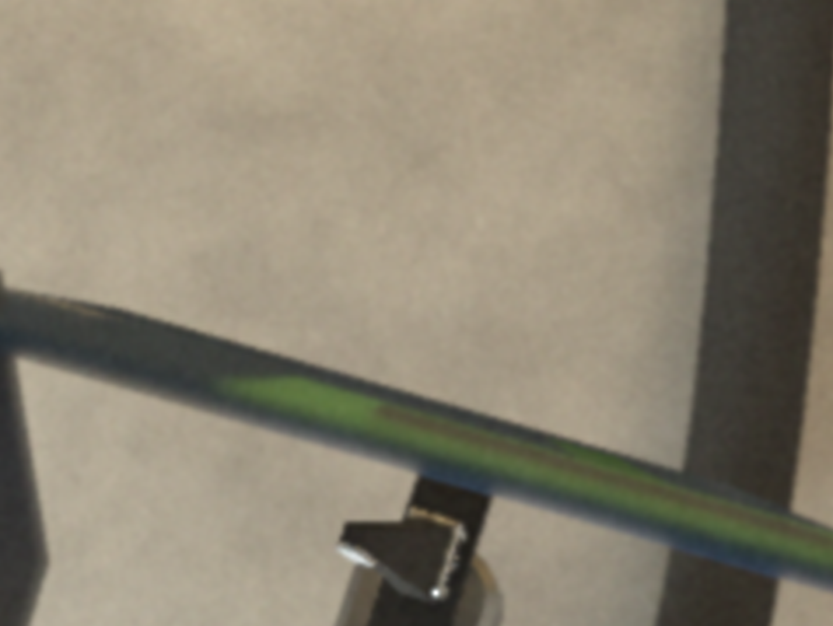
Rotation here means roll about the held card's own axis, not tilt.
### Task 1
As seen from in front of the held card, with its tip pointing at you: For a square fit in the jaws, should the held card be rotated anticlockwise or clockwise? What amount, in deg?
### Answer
16 deg clockwise
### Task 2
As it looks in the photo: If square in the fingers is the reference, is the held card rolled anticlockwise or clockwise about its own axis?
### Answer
clockwise
